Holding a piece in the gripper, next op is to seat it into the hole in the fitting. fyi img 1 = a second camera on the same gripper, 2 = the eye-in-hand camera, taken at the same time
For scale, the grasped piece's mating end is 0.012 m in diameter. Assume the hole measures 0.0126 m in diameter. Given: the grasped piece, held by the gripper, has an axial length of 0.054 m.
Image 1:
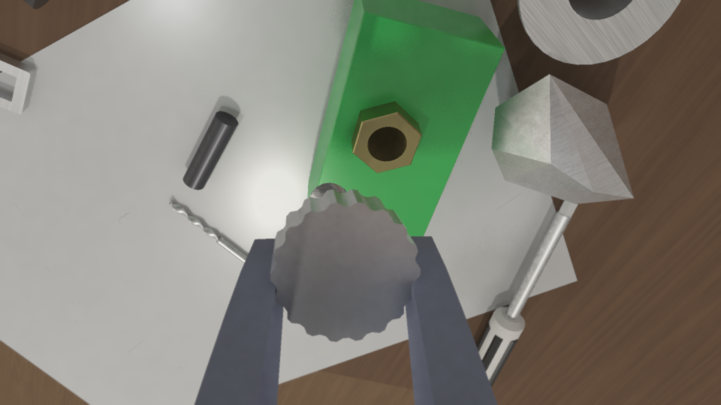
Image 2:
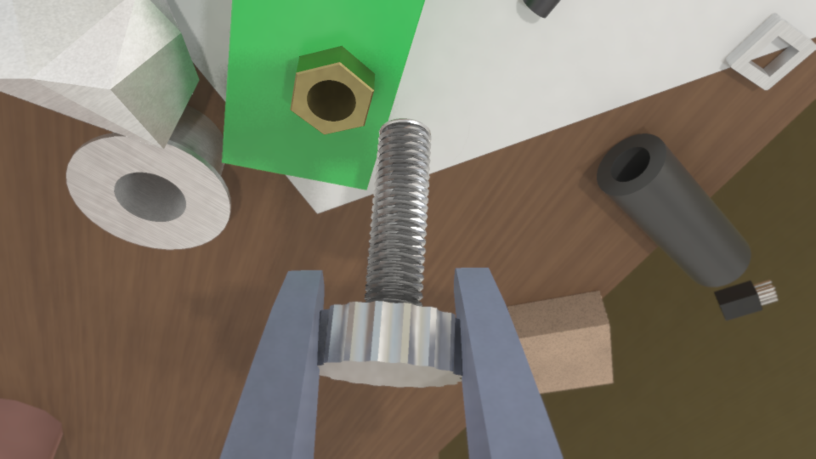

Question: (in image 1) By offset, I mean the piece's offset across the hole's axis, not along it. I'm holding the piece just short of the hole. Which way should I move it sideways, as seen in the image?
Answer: Right.
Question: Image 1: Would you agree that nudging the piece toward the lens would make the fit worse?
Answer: No
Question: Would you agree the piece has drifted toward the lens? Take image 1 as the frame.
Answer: No
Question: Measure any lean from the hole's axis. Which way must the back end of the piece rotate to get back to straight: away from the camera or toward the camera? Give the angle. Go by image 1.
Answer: Away from the camera, 20°
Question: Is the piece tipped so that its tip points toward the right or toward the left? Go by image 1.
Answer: Its tip points toward the left.
